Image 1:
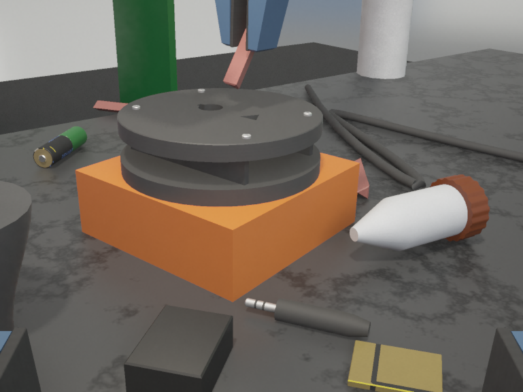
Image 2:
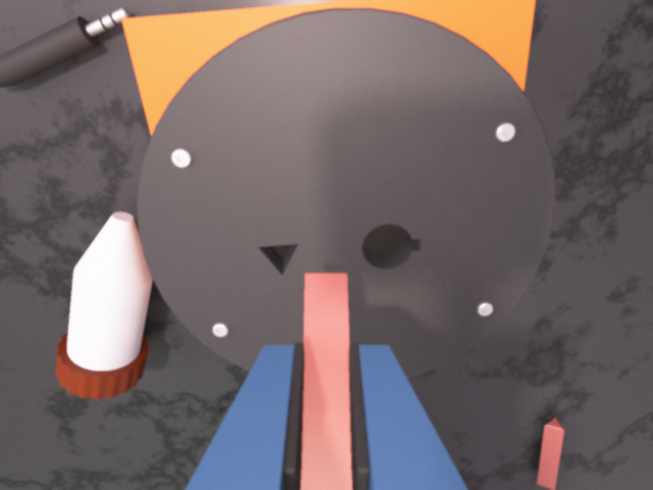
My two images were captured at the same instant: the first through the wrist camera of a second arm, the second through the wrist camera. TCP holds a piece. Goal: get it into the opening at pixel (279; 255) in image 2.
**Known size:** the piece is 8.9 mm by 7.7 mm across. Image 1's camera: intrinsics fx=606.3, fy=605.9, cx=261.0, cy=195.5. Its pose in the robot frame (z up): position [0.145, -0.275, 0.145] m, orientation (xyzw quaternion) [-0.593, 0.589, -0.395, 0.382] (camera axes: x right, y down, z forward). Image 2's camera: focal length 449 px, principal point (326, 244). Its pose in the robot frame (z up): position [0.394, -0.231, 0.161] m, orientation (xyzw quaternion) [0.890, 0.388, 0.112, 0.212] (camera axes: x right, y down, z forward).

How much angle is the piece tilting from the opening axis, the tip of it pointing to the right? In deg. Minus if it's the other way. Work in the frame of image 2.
0

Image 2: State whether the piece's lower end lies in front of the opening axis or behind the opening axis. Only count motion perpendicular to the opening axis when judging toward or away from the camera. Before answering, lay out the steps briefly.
Image 2: tip at (325, 276), opening at (279, 255)
Image 1: tip at (232, 85), opening at (251, 117)
Let g be the gap along the axis, d the offset away from image 2's camera, and s the offset to the right in image 2
s ≈ 10.9 mm
In image 2 it looks 3.4 mm out along the axis: 0.49 g + 0.87 d - 0.09 s = 3.4
In image 1 it looks 14.8 mm out along the axis: 0.96 g + 0.19 d + 0.2 s = 14.8
Solving: g = 13.7 mm, d = -2.7 mm
Answer: In front

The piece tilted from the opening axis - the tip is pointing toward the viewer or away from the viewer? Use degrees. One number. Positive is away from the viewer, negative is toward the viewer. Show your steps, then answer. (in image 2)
If it were straight, the piece would be seen about 32° from end-on
It's seen about 64° from end-on
Its back end leans 64 - 32 = 32° away from the viewer, so its tip points toward the viewer
Answer: -32

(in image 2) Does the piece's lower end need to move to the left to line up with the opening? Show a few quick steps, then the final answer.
Tip at (325, 276), opening at (279, 255)
Gap along the axis ≈ 13.7 mm
Pushed straight in, it lands at (324, 247)
Its miss has a component of 44.1 px to the right
Scale that way ≈ 4.06 px/mm
Offset = 44.1 / 4.06 = 10.9 mm
Answer: Yes

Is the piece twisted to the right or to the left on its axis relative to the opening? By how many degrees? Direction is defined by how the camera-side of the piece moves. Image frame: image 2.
Right, 4°

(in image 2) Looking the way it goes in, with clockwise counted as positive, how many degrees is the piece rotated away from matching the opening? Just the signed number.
+4
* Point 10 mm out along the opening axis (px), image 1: (252, 96)
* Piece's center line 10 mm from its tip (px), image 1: (240, 66)
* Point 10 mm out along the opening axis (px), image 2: (277, 277)
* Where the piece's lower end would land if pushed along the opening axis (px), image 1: (232, 113)

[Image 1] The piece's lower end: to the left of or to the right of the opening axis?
Left

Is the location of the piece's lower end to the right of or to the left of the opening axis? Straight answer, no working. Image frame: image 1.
Left
